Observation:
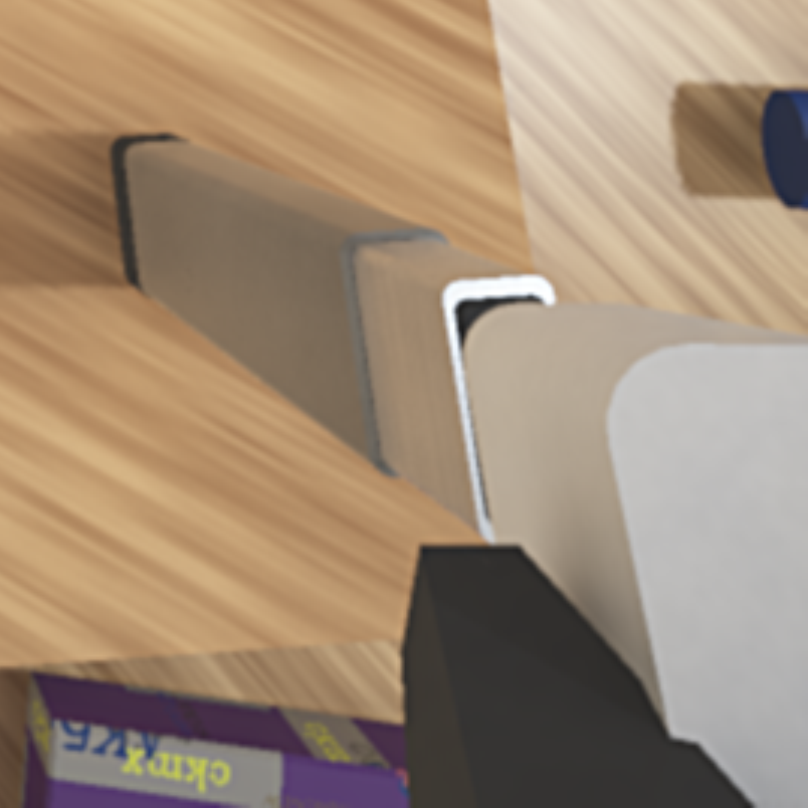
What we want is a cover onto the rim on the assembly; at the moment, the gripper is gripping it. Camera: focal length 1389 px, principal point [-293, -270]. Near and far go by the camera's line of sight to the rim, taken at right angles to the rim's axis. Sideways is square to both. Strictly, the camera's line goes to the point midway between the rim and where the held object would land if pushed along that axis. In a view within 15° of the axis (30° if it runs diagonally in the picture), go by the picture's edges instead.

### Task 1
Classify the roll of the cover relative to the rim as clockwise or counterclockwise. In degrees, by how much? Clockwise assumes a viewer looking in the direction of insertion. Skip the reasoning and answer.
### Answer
2° clockwise
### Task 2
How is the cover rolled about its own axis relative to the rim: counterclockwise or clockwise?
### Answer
Clockwise
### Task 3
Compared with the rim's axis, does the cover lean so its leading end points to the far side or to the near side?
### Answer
Far side
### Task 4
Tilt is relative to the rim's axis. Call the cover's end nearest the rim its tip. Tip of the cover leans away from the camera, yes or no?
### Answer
Yes
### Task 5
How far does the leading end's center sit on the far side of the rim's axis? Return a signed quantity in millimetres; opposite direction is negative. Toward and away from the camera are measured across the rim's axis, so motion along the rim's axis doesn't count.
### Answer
-2.1
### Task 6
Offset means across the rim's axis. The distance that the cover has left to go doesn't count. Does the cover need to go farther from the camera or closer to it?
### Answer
Farther from the camera, by 2.1 mm.
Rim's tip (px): [516, 408]
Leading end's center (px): [611, 511]
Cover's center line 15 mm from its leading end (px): [697, 568]
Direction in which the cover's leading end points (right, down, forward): [0.30, 0.32, 0.90]
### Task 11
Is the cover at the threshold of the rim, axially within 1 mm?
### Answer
No
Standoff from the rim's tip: 15.6 mm
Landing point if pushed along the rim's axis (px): [472, 427]
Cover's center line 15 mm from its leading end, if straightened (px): [804, 628]
